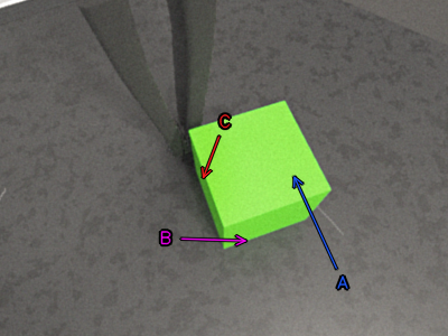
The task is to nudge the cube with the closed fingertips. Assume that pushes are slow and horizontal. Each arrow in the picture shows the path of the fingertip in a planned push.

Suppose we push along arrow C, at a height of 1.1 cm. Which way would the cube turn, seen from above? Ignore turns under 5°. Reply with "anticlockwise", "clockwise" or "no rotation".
anticlockwise
